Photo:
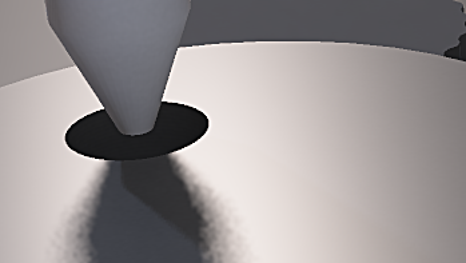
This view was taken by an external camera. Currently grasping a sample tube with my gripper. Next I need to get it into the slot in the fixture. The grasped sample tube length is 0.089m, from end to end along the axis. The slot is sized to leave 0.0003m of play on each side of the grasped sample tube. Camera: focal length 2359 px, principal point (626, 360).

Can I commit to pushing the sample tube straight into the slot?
Yes. It's lined up and straight, so slide it straight in.
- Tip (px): (136, 128)
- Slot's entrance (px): (137, 130)
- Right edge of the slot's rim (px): (208, 121)
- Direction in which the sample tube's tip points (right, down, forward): [0.03, 0.86, 0.50]
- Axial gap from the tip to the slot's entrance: 0.2 mm
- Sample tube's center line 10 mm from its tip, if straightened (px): (125, 52)
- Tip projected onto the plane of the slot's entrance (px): (136, 129)
